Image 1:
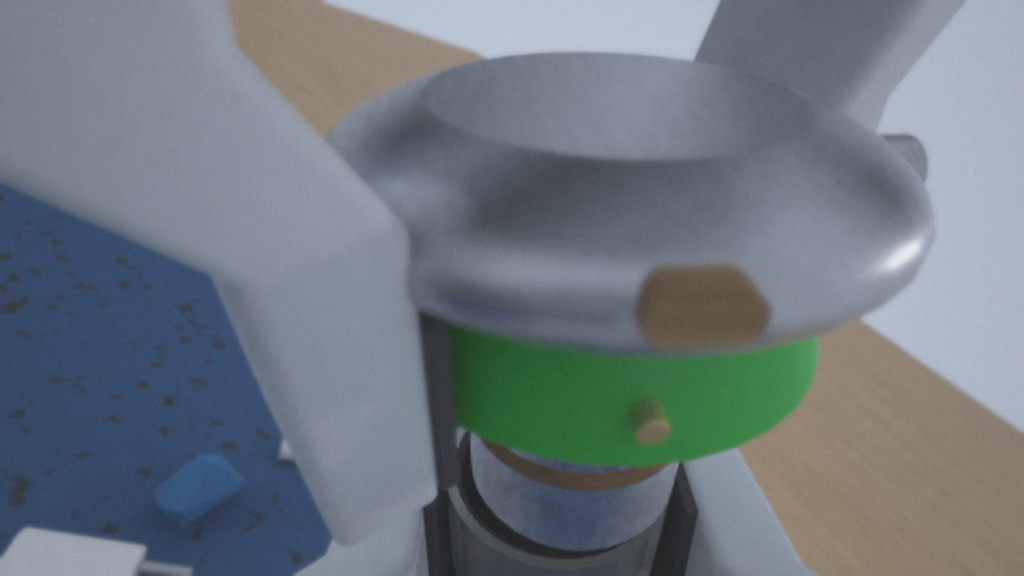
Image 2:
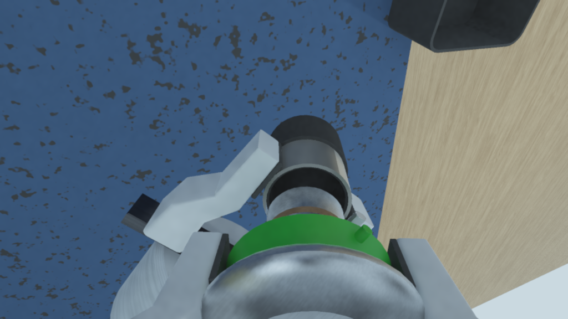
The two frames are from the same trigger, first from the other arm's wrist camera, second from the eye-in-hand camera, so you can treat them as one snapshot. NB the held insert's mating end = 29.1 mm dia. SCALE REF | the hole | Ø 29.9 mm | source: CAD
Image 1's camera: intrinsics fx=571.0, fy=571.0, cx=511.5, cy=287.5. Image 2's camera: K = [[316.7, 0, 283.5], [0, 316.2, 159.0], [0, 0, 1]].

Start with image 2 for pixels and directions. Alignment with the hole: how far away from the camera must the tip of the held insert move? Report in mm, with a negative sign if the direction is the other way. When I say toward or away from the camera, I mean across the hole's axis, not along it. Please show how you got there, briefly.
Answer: Image 2: tip at [304, 216], hole at [307, 202]
Image 1: tip at [570, 463], hole at [557, 462]
Let g be the gap along the axis, d the offset away from image 2's camera, and s the offset to the right in image 2
s ≈ -1.1 mm
In image 2 it looks 5.3 mm out along the axis: 0.59 g + 0.81 d + 0.01 s = 5.3
In image 1 it looks 0.1 mm out along the axis: 0.64 g - 0.52 d + 0.57 s = 0.1
Solving: g = 4.1 mm, d = 3.6 mm
Answer: -3.6
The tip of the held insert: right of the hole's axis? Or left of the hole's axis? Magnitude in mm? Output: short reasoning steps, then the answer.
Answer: Tip at [304, 216], hole at [307, 202]
Gap along the axis ≈ 4.1 mm
Pushed straight in, it lands at [304, 209]
Its miss has a component of 2.8 px left
Scale that way ≈ 2.55 px/mm
Offset = 2.8 / 2.55 = 1.1 mm
Answer: Left, 1.1 mm
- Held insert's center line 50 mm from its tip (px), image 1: [606, 127]
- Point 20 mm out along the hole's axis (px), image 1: [565, 365]
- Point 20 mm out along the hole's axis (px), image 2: [309, 237]
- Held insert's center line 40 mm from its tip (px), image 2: [308, 309]
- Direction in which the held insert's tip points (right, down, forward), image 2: [0.03, -0.48, 0.88]
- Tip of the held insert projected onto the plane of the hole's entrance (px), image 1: [568, 480]
